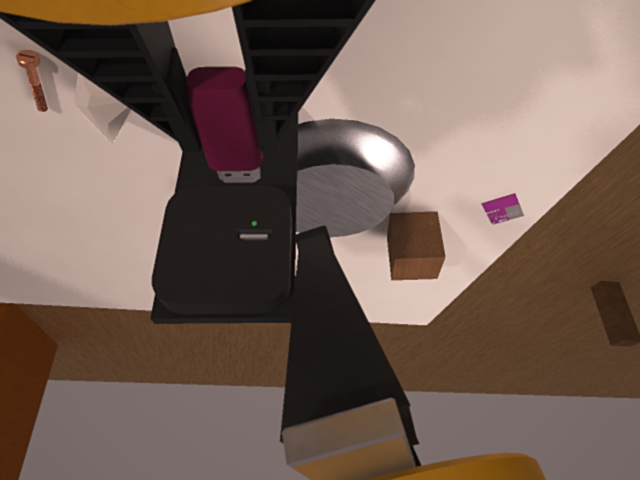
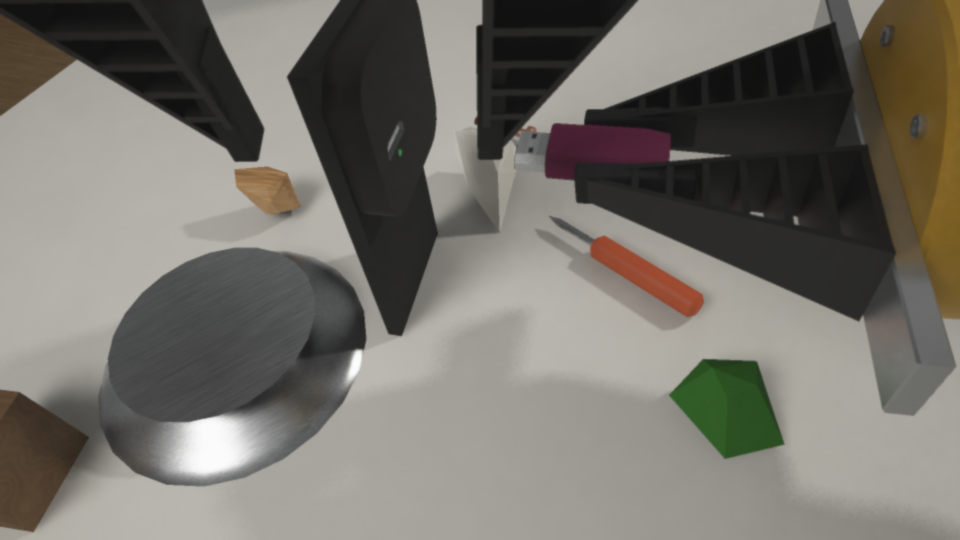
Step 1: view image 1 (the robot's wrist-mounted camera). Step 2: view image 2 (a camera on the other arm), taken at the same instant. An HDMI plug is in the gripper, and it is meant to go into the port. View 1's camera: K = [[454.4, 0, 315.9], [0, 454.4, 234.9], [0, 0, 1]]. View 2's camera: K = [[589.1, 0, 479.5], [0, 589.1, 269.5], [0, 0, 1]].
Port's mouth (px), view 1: (253, 234)
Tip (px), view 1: (239, 177)
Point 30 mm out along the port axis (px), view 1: (243, 191)
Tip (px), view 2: (518, 147)
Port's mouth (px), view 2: (395, 138)
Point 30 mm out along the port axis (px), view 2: (491, 146)
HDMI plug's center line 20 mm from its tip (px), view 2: (587, 153)
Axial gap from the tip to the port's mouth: 37.9 mm
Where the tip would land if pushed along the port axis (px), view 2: (395, 138)
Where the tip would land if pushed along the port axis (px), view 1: (253, 235)
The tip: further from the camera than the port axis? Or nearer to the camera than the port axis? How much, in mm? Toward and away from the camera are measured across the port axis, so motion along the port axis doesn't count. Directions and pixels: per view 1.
0.1 mm nearer
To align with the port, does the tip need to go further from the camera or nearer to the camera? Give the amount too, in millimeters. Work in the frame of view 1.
0.1 mm further
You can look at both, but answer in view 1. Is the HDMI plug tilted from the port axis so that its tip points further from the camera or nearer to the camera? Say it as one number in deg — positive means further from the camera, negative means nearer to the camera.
0
